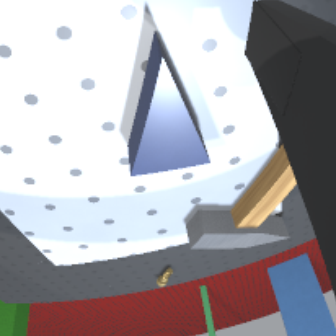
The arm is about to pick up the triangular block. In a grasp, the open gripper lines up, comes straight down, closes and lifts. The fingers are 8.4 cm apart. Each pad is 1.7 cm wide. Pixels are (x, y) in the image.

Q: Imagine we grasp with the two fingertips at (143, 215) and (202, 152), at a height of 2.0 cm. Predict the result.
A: A finger hits the triangular block on the way in.
